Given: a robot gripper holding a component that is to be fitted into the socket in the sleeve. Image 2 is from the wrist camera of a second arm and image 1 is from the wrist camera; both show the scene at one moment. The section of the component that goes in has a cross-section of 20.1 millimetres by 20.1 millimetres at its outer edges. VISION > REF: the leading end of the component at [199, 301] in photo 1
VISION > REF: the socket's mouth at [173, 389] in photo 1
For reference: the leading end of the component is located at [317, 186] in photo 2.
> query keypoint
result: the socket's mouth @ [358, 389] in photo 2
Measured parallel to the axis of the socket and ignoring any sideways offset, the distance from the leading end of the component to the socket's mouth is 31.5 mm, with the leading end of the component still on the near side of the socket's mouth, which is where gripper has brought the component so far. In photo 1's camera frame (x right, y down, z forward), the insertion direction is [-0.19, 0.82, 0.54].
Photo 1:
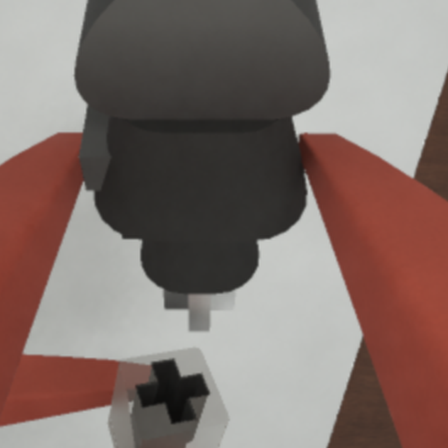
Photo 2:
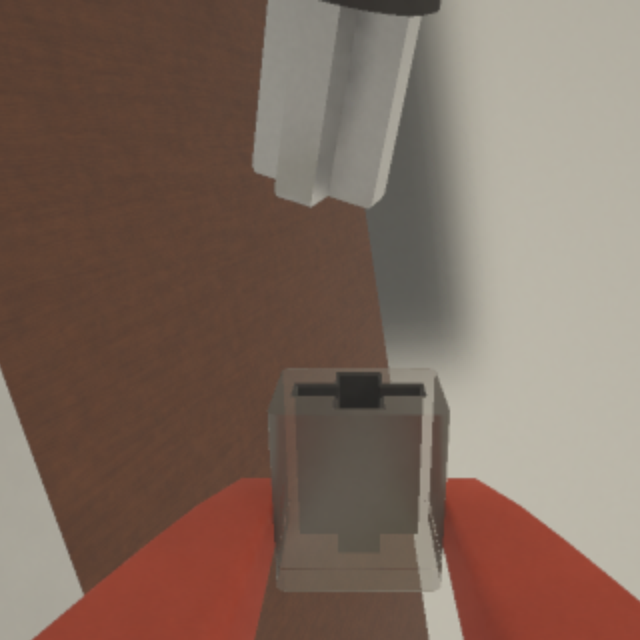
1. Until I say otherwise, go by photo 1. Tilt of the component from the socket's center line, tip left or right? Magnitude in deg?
Right, 7 degrees

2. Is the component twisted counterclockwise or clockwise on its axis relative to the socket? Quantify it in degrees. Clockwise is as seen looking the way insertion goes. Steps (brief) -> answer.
Across its tip, its midline runs from [166, 301] to [231, 301]
Matched to the socket, that would run from [167, 310] to [229, 292]
So it's rolled about 18° clockwise
Final answer: Clockwise, 18 degrees

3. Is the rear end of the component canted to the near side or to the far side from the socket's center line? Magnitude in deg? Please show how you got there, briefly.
If it were straight, the component would be seen about 45° from end-on
It's seen about 28° from end-on
Its rear end leans 45 - 28 = 17° to the near side, so its tip points to the far side
Final answer: Near side, 17 degrees

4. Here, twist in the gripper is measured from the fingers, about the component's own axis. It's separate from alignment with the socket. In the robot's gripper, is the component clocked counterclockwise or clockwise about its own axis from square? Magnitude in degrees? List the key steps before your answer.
Across its tip, its midline runs from [166, 301] to [231, 301]
Square in the fingers, that would run from [166, 301] to [231, 301]
So it's rolled about 0°
Final answer: 0 degrees

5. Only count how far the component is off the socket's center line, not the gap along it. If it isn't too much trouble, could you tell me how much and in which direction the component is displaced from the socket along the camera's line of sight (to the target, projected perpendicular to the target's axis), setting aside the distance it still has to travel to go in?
7.9 mm away from the camera

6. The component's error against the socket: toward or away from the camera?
Away
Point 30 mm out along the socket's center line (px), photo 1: [191, 324]
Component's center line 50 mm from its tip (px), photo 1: [200, 196]
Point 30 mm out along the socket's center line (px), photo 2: [358, 197]
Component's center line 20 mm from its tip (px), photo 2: [339, 40]
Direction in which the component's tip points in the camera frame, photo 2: [-0.19, 0.75, 0.64]
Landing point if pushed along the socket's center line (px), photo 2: [322, 381]
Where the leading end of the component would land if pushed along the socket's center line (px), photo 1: [180, 370]

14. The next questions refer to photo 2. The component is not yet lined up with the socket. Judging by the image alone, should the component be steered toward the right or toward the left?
Toward the right

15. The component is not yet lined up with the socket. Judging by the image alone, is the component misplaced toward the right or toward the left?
Toward the left
